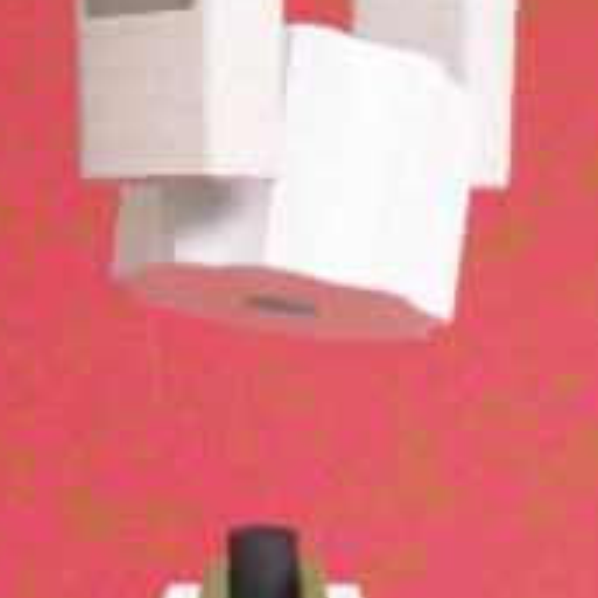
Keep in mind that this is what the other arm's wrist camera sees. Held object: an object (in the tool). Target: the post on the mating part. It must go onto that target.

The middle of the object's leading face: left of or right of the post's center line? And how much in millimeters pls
1 mm right

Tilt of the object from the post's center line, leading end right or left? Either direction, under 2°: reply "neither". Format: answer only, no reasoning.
Left

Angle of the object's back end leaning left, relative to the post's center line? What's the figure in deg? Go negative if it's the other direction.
-8

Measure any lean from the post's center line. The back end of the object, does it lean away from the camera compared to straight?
Yes

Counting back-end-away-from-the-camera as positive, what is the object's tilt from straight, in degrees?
14 degrees

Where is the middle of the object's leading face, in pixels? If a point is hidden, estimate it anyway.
[280, 306]

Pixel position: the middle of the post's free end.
[263, 532]

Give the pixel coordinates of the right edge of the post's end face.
[298, 532]

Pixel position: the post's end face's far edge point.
[263, 525]

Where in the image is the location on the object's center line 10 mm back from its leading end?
[295, 191]

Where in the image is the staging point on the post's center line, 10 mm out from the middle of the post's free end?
[263, 423]

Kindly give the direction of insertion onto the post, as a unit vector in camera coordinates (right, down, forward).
[0.00, 0.96, 0.28]

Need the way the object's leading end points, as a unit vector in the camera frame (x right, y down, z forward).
[-0.13, 0.99, 0.04]

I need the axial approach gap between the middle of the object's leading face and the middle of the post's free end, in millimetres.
20

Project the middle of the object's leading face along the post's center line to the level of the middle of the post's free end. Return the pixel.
[279, 533]

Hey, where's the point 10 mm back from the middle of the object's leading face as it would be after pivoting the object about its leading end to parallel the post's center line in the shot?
[280, 186]
